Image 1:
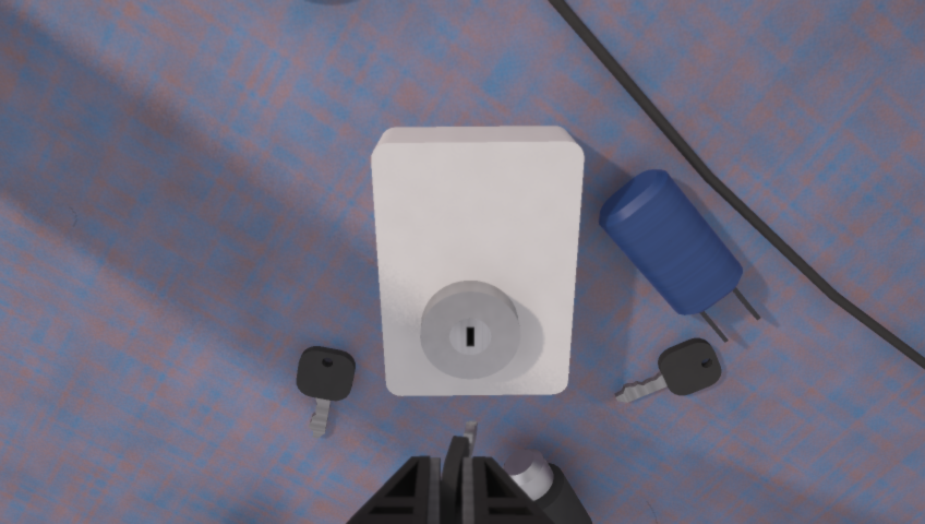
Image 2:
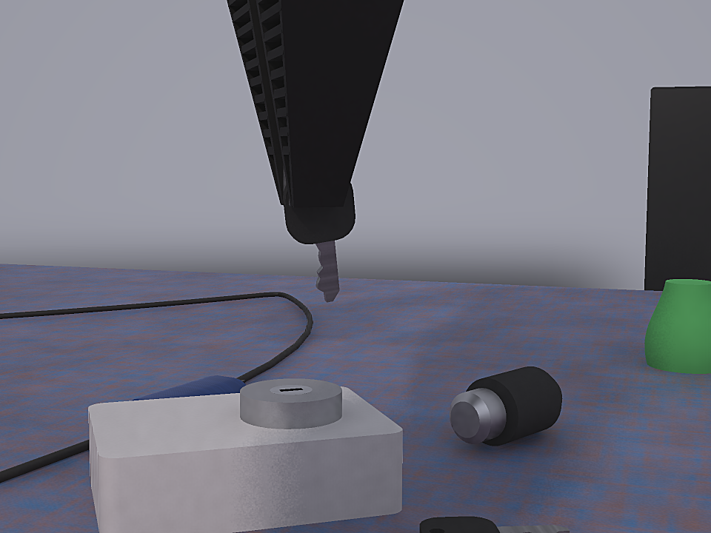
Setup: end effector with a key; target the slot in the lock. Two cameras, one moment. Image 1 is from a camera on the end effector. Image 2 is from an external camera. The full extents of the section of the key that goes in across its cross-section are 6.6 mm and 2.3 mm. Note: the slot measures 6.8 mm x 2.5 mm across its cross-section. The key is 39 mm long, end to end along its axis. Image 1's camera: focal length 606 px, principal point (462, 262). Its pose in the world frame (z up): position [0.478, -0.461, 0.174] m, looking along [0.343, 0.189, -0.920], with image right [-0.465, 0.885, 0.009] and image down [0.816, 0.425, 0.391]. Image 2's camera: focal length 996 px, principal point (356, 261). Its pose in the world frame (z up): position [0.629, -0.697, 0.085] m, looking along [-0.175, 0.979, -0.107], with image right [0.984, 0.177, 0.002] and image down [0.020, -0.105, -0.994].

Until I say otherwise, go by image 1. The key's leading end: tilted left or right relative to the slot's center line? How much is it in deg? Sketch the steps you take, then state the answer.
Leading end at (473, 424)
30 mm back along its center line: (454, 492)
If it were straight, that would be at (476, 509)
The difference has a component of 21.7 px left
At about 4.48 px/mm, that's 21.7 / 4.48 = 4.8 mm
Its rear end leans asin(4.8 / 30) = 9° that way, so its leading end points right
=> 9° right
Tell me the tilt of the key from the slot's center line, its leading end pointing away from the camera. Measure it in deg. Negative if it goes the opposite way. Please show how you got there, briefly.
Leading end at (473, 424)
30 mm back along its center line: (454, 492)
If it were straight, that would be at (476, 509)
The difference has a component of 15.6 px towards the camera
At about 3.44 px/mm, that's 15.6 / 3.44 = 4.5 mm
Its rear end leans asin(4.5 / 30) = 9° that way, so its leading end points away from the camera
=> +9
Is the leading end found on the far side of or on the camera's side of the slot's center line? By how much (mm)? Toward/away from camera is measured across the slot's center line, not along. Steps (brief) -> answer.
Image 1: leading end at (473, 424), slot at (470, 336)
Image 2: leading end at (328, 300), slot at (291, 389)
Let g be the gap along the axis, d the offset away from image 1's camera, and s the offset to the right in image 1
s ≈ -0.2 mm
In image 1 it looks 23.4 mm out along the axis: 0.5 g + 0.87 d = 23.4
In image 2 it looks 26.2 mm out along the axis: 0.97 g + 0.06 d + 0.22 s = 26.2
Solving: g = 26.3 mm, d = 11.8 mm
=> 11.8 mm to the far side
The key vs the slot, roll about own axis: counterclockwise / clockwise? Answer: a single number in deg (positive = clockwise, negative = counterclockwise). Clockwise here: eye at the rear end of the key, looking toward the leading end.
+1
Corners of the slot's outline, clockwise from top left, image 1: (466, 326), (474, 326), (474, 346), (466, 346)
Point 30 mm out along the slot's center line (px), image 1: (472, 396)
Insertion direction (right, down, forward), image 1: [-0.01, -0.39, 0.92]
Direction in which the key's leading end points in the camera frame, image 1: [0.16, -0.25, 0.96]
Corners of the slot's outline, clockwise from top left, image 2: (279, 389), (301, 388), (303, 390), (281, 391)
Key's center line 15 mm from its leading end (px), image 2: (324, 252)
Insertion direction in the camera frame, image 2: [0.00, 0.99, 0.11]
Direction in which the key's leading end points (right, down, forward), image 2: [0.09, 0.95, 0.31]
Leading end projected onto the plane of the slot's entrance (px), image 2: (329, 387)
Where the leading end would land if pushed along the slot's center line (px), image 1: (471, 370)
